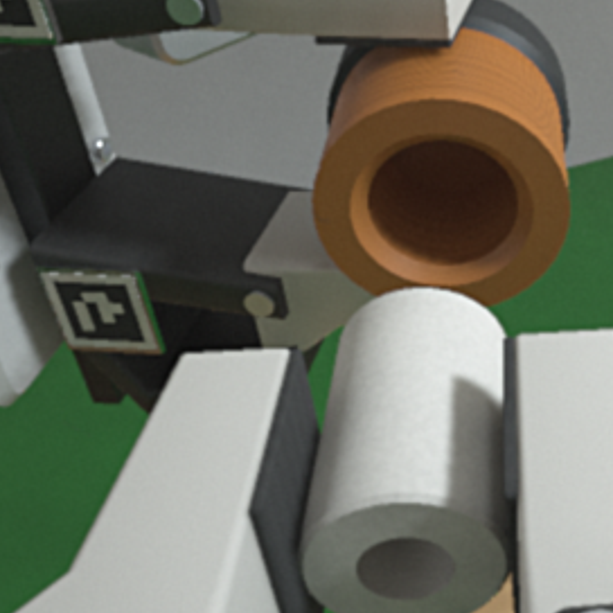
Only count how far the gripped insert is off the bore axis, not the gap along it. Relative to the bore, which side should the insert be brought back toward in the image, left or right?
Right
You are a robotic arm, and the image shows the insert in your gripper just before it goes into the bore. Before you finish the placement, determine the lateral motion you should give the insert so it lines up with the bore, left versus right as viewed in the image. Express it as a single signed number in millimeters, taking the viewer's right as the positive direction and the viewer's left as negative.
+0.8 mm
